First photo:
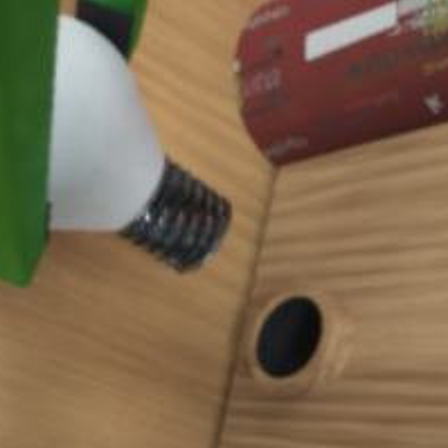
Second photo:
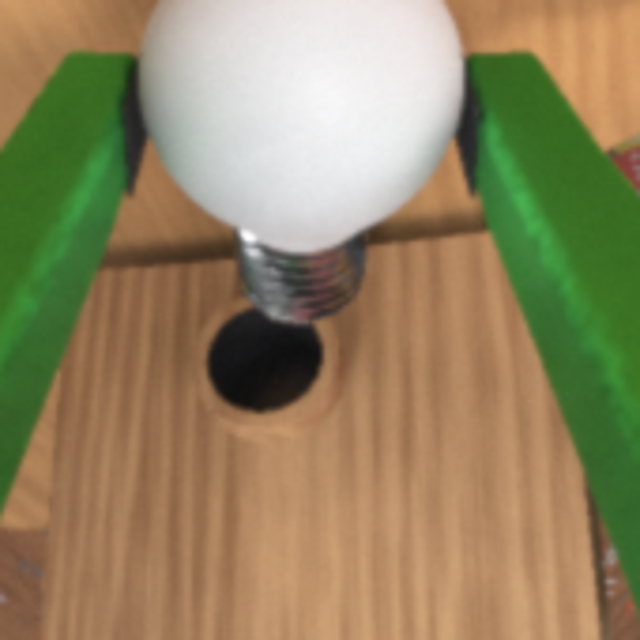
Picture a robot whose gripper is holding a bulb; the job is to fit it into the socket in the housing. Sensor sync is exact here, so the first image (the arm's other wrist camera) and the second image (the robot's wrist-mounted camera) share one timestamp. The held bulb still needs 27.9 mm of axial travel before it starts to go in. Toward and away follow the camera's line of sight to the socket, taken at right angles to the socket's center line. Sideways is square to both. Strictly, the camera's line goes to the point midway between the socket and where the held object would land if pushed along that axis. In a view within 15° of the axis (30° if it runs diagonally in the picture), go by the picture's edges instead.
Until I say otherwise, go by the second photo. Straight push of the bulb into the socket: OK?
Not yet. Swing the bulb's back end 12.9 degrees to the left, pivoting on its leading end. Shift the bulb 9.9 mm to the left and 4.8 mm further from the camera. Then push it straight in.
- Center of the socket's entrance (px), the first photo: (288, 337)
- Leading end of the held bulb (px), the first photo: (203, 238)
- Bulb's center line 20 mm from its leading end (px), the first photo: (121, 181)
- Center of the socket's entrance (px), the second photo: (264, 358)
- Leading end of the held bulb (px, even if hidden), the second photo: (301, 272)
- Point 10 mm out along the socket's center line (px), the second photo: (249, 331)
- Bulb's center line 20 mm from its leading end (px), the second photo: (301, 179)
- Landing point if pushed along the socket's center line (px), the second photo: (337, 354)
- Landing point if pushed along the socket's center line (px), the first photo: (300, 286)
